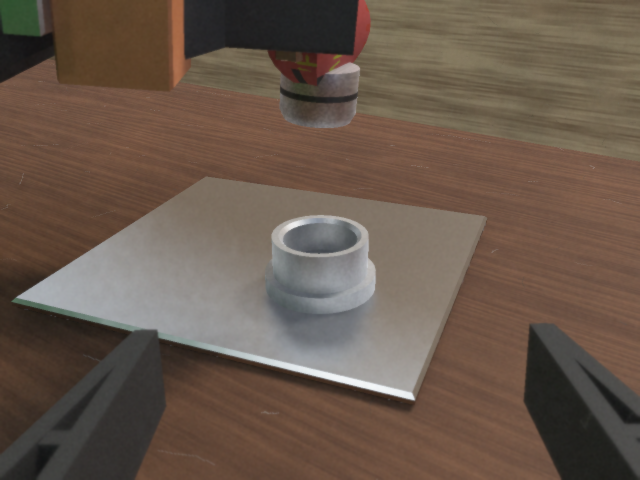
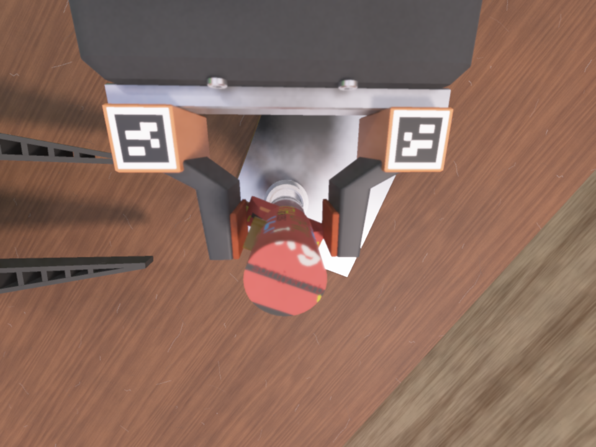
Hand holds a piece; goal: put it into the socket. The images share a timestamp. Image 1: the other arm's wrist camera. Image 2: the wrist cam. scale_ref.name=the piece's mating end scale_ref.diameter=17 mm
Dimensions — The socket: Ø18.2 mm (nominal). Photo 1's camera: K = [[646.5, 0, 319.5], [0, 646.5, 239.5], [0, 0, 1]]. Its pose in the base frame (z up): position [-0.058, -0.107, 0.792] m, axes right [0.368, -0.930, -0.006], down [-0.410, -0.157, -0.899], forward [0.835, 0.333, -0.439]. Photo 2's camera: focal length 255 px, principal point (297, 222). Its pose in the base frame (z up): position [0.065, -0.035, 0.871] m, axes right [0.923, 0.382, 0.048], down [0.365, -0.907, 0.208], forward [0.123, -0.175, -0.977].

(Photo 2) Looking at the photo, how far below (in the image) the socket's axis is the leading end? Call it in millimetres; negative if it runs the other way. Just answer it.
-0.5
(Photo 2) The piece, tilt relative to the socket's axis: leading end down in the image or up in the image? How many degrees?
up, 4°
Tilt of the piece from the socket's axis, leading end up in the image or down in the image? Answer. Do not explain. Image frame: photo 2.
up
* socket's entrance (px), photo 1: (320, 234)
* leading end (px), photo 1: (317, 118)
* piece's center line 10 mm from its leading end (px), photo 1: (320, 73)
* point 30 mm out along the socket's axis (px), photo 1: (319, 113)
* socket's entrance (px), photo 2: (286, 204)
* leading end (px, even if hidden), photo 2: (285, 212)
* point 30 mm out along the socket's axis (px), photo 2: (286, 214)
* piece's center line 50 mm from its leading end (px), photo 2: (285, 255)
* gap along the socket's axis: 28.9 mm
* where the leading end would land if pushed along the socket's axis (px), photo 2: (285, 204)
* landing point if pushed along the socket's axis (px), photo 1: (318, 235)
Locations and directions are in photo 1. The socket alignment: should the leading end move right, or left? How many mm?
right, 0.5 mm
